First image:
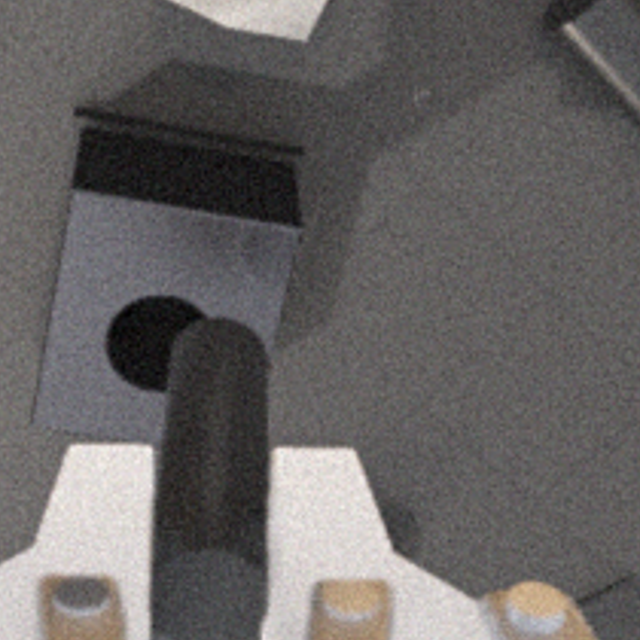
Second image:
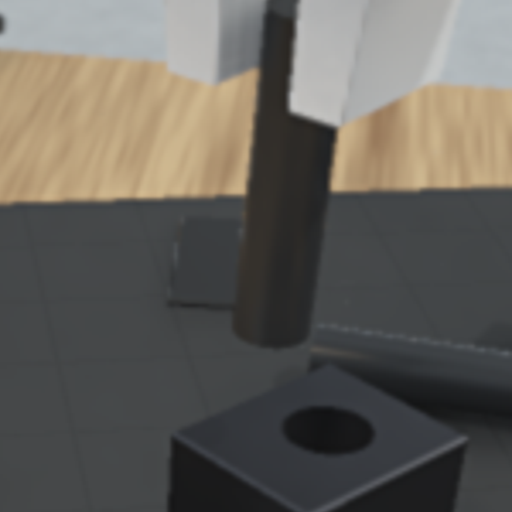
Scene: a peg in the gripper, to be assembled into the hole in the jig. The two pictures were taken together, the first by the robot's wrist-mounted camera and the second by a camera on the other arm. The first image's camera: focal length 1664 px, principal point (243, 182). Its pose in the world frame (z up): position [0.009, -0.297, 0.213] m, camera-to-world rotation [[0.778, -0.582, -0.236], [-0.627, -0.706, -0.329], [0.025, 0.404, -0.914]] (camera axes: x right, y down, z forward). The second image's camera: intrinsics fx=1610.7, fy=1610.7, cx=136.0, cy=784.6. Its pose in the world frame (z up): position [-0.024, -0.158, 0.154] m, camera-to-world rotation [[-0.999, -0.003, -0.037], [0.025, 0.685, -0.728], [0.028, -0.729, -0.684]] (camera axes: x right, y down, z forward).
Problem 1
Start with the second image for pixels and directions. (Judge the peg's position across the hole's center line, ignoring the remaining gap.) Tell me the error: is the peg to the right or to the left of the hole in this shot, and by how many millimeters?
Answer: To the left, 10.2 millimeters

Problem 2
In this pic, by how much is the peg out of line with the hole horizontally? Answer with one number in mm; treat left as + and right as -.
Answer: +10.2 mm

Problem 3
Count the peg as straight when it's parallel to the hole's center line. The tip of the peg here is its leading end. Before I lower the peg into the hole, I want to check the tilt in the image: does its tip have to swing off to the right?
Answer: Yes

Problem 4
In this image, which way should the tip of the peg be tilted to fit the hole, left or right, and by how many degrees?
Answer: Right, 2 degrees

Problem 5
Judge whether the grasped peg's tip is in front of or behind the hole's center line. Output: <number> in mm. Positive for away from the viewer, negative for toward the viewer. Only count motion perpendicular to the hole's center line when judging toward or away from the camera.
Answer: -2.8

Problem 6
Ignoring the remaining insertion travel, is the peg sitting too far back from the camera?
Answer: No.
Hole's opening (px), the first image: (160, 344)
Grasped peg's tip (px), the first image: (219, 360)
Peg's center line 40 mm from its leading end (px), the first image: (209, 568)
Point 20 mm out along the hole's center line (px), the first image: (157, 427)
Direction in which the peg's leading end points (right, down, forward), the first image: [0.01, -0.40, 0.92]
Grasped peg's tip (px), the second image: (270, 328)
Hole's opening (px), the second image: (328, 430)
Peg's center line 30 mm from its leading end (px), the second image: (295, 123)
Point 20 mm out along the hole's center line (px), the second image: (343, 309)
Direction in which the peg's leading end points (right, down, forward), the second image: [-0.05, 0.71, 0.70]
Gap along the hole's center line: 17.4 mm
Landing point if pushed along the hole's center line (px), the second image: (261, 433)
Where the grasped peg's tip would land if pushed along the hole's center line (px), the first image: (217, 291)
